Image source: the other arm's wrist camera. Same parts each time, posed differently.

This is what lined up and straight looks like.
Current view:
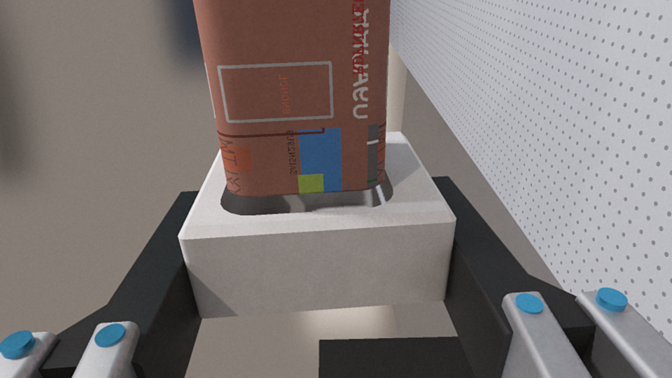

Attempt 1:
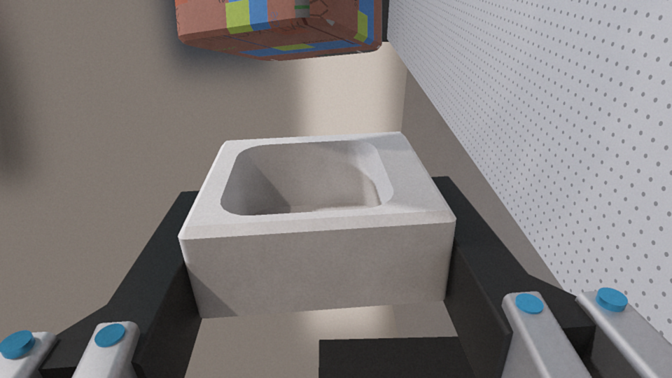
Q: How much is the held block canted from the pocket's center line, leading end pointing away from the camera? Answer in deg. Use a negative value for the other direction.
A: -18

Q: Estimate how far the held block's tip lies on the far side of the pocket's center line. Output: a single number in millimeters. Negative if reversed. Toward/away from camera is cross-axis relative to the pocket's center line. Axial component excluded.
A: 1.5

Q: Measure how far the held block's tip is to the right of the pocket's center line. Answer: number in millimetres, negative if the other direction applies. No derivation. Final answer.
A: -2.6

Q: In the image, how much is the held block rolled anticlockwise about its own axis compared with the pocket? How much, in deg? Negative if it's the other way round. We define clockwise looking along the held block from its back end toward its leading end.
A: -30

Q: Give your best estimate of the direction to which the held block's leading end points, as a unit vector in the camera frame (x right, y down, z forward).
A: [0.02, 0.98, 0.18]

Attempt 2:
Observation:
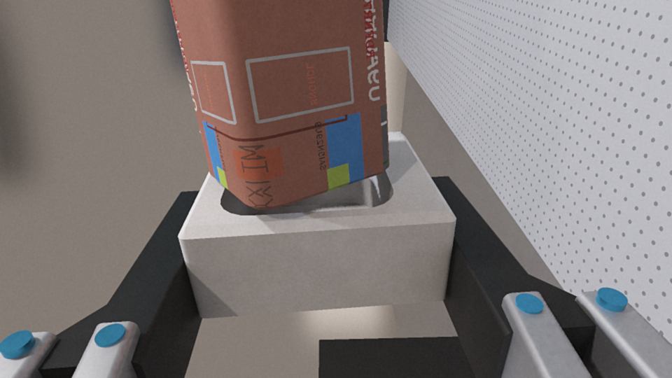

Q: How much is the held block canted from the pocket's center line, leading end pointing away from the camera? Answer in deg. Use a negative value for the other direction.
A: -7

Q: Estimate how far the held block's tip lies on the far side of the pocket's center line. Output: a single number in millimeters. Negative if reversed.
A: -4.6

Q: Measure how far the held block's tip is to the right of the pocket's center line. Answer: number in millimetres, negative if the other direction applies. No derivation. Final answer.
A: -2.8

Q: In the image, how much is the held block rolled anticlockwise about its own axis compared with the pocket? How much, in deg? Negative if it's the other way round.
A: 29

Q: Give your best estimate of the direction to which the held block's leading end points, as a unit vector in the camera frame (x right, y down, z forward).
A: [0.09, 0.92, 0.38]

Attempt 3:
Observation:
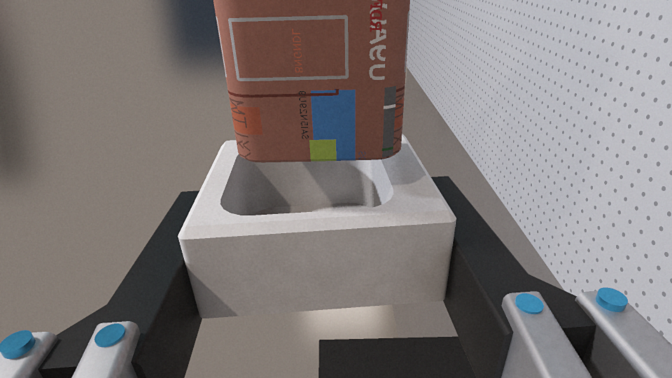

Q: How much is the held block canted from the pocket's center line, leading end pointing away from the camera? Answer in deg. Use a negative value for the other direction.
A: 1

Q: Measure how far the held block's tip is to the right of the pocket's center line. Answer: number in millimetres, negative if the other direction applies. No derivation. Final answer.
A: 4.3

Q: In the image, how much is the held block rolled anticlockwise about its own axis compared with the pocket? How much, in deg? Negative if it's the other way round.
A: -4

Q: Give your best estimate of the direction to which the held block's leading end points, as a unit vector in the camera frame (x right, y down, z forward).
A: [0.03, 0.87, 0.49]

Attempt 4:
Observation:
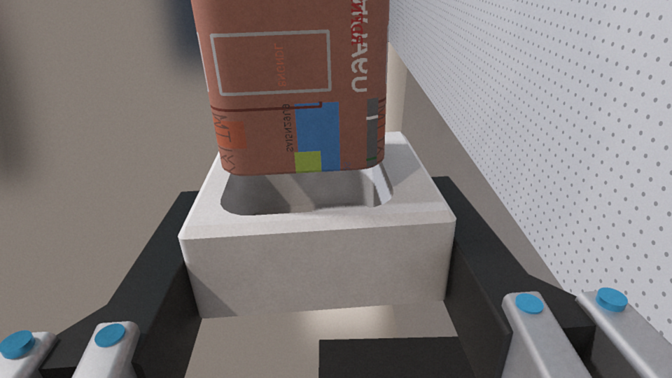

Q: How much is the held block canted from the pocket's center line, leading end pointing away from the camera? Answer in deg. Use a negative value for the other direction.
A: 0

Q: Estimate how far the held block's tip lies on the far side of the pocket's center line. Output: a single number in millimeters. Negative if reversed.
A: -0.5

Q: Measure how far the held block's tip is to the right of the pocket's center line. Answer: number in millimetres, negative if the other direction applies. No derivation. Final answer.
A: -0.3

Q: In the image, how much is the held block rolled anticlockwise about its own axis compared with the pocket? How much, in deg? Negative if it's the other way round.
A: 0

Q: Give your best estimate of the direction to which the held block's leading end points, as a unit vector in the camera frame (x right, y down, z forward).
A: [0.03, 0.88, 0.48]

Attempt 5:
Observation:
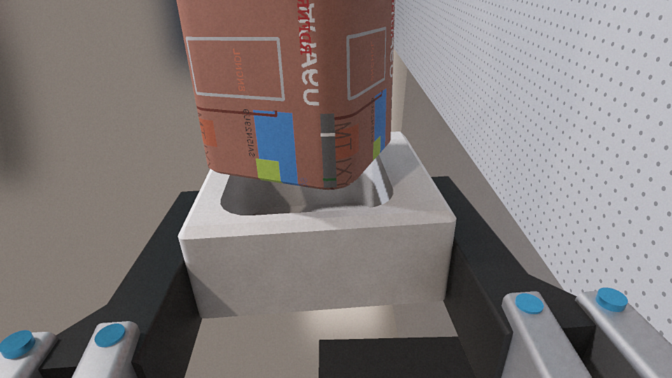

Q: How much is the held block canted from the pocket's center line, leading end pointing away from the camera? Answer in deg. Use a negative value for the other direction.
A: -3

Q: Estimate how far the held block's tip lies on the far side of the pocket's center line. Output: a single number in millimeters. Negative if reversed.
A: -3.9

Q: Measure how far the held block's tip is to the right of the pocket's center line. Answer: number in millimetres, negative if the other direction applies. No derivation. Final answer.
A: -0.3

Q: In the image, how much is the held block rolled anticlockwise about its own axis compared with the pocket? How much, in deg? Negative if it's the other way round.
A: -27

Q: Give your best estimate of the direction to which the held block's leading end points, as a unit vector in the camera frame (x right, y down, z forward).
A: [0.03, 0.90, 0.43]

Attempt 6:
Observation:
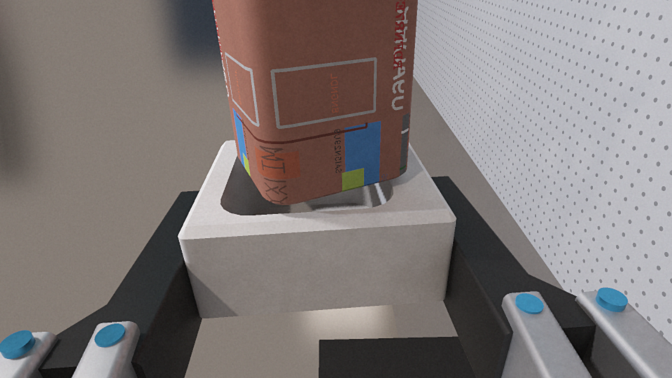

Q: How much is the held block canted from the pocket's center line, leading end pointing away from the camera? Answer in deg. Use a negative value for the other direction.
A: 0

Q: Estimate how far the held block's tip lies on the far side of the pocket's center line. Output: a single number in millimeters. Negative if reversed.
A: -0.3

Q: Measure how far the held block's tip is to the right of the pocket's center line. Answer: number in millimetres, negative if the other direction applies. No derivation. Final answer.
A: 2.9

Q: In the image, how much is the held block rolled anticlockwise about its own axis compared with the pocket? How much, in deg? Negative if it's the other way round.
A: 21

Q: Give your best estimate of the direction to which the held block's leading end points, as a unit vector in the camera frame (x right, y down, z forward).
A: [0.03, 0.88, 0.48]

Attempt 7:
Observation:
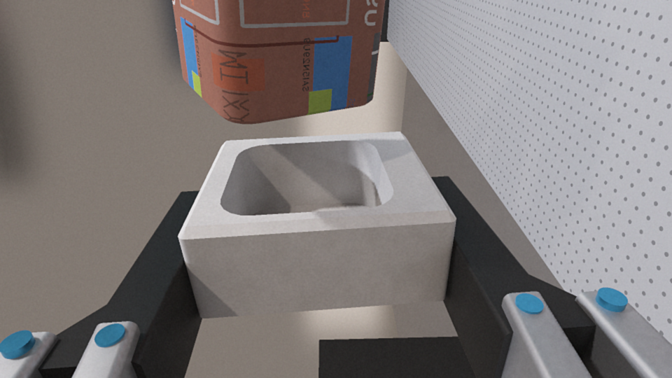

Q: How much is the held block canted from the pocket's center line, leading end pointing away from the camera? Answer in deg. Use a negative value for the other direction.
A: 4

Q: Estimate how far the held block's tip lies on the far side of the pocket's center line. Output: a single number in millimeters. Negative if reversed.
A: 1.3

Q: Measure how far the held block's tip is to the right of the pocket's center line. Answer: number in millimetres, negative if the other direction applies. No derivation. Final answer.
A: -6.1

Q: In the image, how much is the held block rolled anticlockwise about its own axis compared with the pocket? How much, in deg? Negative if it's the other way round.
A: 29

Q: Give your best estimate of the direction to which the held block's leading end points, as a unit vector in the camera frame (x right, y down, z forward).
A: [-0.07, 0.85, 0.52]
